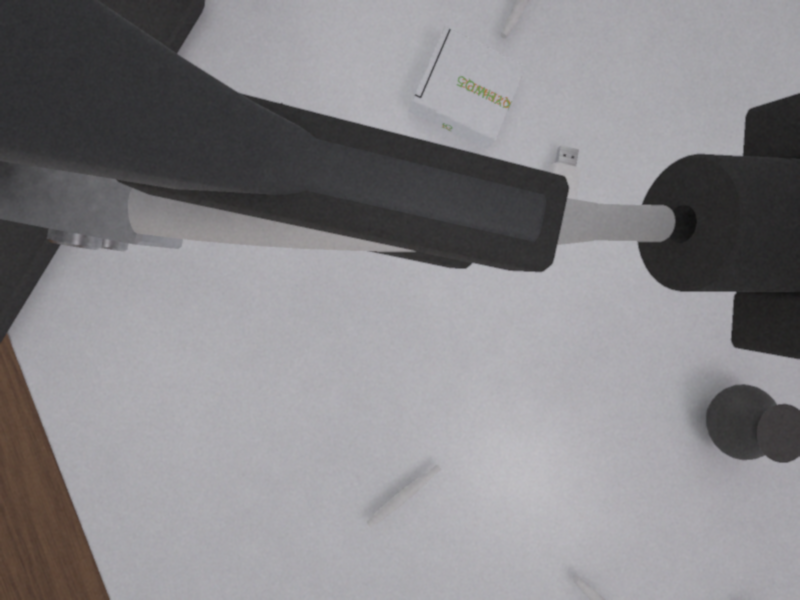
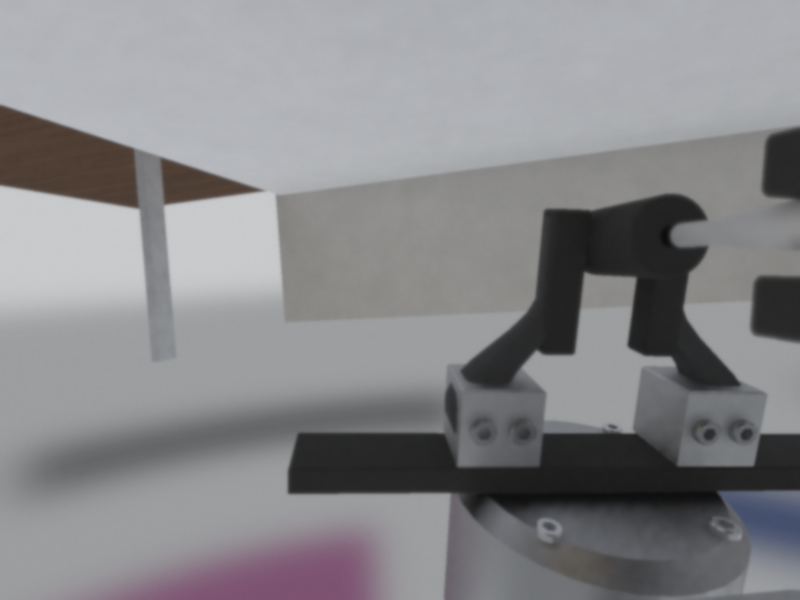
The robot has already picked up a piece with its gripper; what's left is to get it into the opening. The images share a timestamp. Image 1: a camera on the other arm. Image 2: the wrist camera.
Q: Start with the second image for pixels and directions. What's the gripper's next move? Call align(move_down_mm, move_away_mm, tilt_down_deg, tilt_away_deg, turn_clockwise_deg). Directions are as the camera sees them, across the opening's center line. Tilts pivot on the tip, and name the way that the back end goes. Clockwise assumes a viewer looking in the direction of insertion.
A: align(0.0, 0.0, 0, 0, 0)
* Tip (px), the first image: [661, 223]
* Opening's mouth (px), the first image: [681, 224]
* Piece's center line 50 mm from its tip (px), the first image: [159, 211]
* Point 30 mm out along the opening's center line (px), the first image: [406, 216]
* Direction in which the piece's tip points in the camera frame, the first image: [0.99, 0.00, 0.16]
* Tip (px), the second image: [681, 235]
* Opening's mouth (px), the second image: [671, 236]
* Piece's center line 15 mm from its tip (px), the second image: [761, 228]
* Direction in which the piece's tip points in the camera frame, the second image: [-0.06, -0.07, 1.00]
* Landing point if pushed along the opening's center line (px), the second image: [671, 236]
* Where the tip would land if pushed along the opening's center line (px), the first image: [681, 224]
